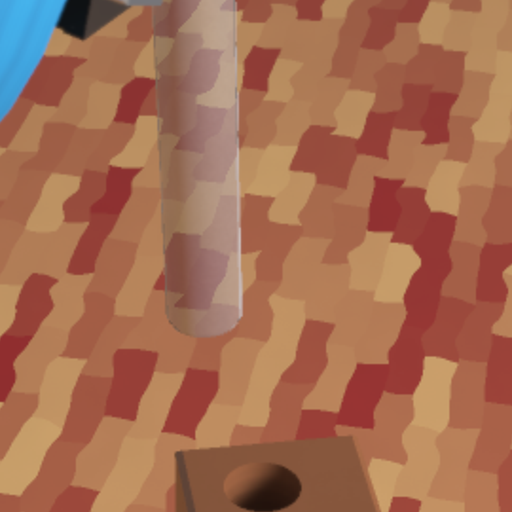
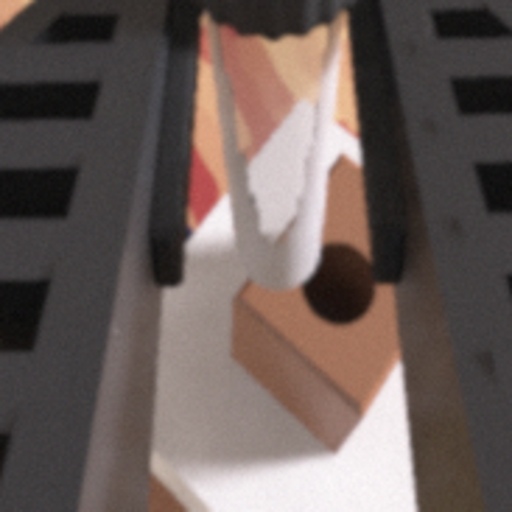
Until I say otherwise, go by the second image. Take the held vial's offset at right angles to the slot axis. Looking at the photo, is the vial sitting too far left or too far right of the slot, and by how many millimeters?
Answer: Too far left, 10.7 mm
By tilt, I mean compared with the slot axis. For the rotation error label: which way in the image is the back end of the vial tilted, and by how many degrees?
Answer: Left, 3°
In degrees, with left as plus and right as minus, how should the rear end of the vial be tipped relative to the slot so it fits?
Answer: -3°
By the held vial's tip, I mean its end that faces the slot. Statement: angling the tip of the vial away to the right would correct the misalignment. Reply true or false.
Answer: false
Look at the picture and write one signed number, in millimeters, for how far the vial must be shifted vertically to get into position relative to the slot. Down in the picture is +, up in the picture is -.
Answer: -1.8 mm
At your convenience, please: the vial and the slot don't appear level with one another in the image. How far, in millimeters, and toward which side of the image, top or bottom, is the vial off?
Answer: Toward the bottom, 1.8 mm
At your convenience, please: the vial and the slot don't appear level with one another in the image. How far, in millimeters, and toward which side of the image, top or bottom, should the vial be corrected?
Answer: Toward the top, 1.8 mm
